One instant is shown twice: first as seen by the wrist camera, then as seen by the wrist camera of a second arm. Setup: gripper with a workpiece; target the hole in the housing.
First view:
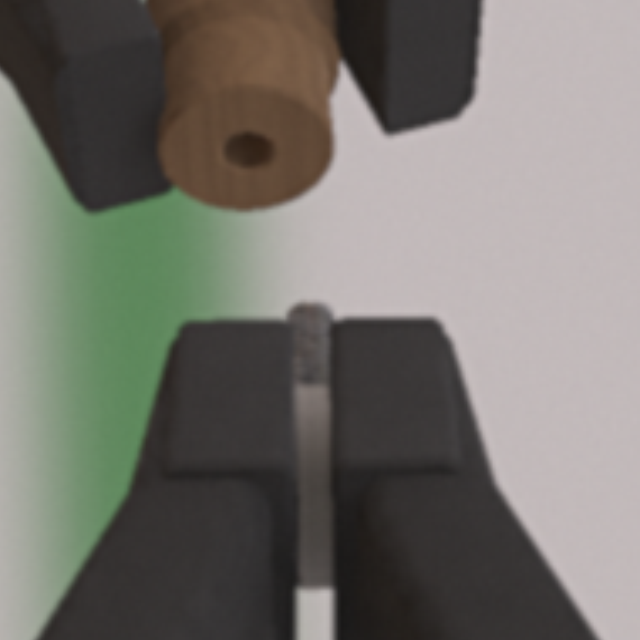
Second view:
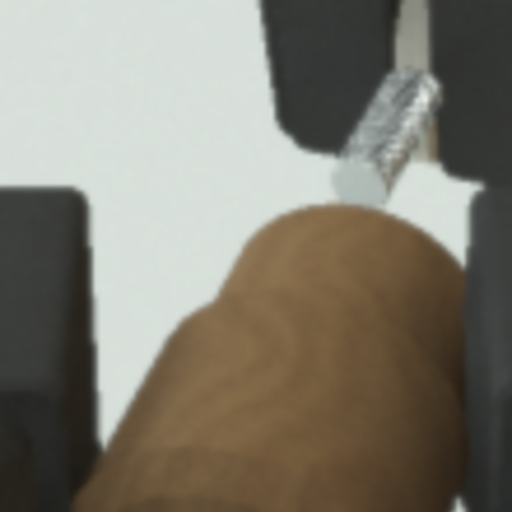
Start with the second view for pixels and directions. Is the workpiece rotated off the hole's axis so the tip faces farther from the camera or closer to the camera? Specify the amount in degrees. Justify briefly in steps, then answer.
Tip at (359, 187)
10 mm back along its center line: (397, 119)
If it were straight, that would be at (391, 123)
The difference has a component of 6.7 px closer to the camera
At about 10.28 px/mm, that's 6.7 / 10.28 = 0.7 mm
Its rear end leans asin(0.7 / 10) = 4° that way, so its tip points farther from the camera
Answer: Farther, 4 degrees

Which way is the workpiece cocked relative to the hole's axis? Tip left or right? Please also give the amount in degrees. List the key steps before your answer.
Tip at (359, 187)
10 mm back along its center line: (397, 119)
If it were straight, that would be at (391, 123)
The difference has a component of 4.3 px right
At about 12.33 px/mm, that's 4.3 / 12.33 = 0.3 mm
Its rear end leans asin(0.3 / 10) = 2° that way, so its tip points left
Answer: Left, 2 degrees

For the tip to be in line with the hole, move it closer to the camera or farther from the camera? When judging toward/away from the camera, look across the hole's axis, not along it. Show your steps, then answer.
The second view: tip at (359, 187), hole at (358, 314)
The first view: tip at (310, 316), hole at (247, 152)
Let g be the gap along the axis, d the offset away from the second view's camera, and s the offset to the right in the second view
s ≈ -4.0 mm
In the second view it looks 9.0 mm out along the axis: 0.62 g - 0.79 d - 0.02 s = 9.0
In the first view it looks 16.4 mm out along the axis: 0.7 g + 0.68 d + 0.24 s = 16.4
Solving: g = 20.3 mm, d = 4.6 mm
Answer: Closer
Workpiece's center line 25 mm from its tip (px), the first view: (313, 522)
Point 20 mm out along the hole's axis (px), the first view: (255, 296)
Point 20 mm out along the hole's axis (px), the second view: (425, 167)
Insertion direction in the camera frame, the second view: [-0.28, 0.48, -0.83]
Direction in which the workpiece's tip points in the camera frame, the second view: [-0.34, 0.52, -0.79]
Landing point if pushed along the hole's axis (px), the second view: (285, 336)
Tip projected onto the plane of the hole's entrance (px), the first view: (298, 170)

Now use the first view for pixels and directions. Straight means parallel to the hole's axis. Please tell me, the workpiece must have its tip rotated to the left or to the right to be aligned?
To the left.
